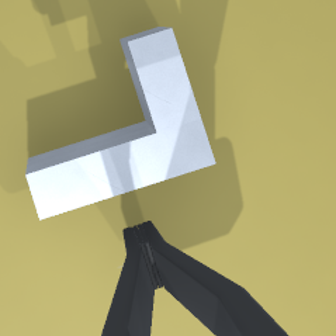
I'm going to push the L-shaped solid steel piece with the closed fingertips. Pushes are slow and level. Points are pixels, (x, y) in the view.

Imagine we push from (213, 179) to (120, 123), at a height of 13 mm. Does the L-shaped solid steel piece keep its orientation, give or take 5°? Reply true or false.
false
